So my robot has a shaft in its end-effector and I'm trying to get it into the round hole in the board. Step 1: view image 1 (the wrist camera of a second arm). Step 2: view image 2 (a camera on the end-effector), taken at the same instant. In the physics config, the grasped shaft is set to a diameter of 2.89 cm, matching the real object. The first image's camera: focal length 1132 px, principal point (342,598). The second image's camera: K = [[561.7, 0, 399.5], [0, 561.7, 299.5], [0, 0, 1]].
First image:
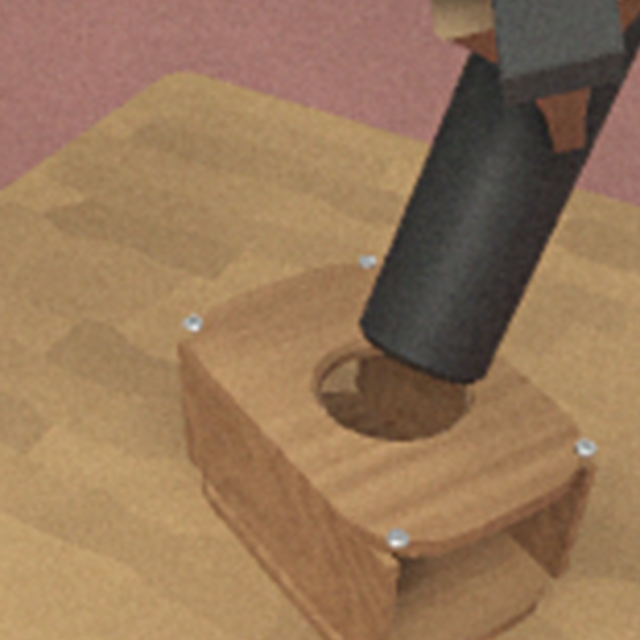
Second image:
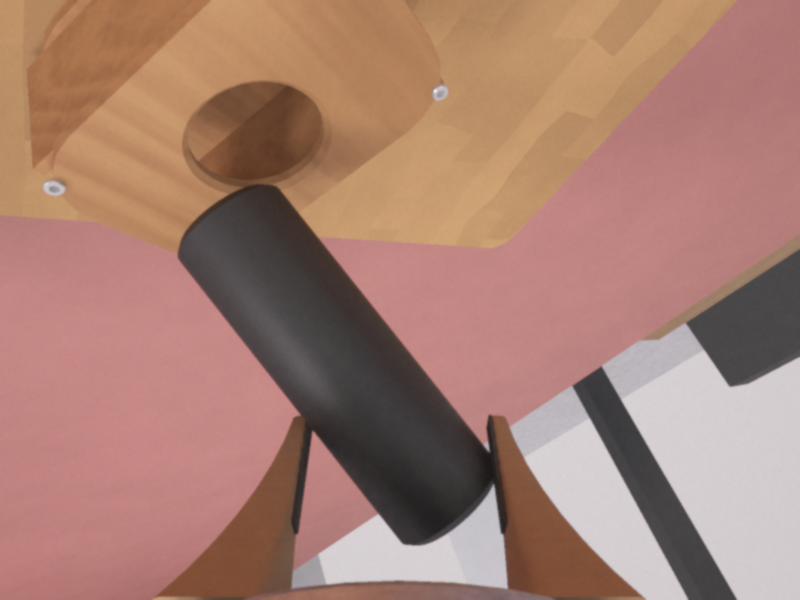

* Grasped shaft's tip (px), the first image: (418,357)
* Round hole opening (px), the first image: (393,386)
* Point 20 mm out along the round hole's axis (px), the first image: (401,312)
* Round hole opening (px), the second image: (260,143)
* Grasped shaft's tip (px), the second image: (225,218)
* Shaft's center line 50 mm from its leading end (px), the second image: (356,383)
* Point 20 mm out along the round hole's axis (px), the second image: (279,202)
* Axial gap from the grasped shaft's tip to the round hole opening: 18 mm
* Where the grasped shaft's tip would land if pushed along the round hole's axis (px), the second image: (211,164)
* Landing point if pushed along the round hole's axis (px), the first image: (409,424)
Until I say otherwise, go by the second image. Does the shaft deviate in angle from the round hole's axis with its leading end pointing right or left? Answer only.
Left
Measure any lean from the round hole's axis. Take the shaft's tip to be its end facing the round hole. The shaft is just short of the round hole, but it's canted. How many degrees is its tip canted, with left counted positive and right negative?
+21°
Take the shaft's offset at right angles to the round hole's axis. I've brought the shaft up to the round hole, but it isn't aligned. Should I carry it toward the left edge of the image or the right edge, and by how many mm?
The right edge, 13 mm
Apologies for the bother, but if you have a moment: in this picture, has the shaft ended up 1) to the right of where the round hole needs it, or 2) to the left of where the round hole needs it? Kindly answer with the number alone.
2
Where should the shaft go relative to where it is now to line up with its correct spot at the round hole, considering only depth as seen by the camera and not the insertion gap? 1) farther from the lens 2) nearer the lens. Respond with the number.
2
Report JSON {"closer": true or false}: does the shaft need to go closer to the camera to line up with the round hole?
{"closer": true}
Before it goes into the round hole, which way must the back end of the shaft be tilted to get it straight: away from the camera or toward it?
The back end must be tilted 22° toward the camera.
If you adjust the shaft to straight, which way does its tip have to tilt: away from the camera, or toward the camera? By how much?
Away from the camera, 22 degrees
